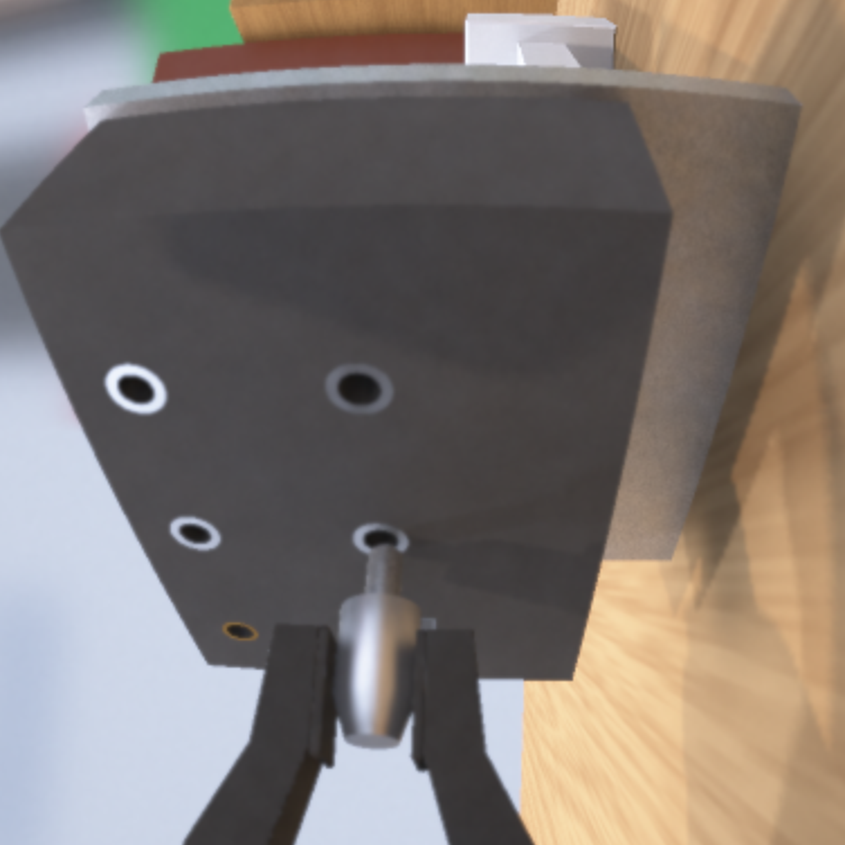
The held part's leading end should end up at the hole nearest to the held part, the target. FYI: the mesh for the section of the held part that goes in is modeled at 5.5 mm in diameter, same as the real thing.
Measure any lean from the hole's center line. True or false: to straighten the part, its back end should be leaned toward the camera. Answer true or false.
true
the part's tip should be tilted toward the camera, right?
no
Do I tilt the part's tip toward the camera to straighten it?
No.
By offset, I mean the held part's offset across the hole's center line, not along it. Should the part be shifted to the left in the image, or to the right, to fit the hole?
It should be shifted to the left.
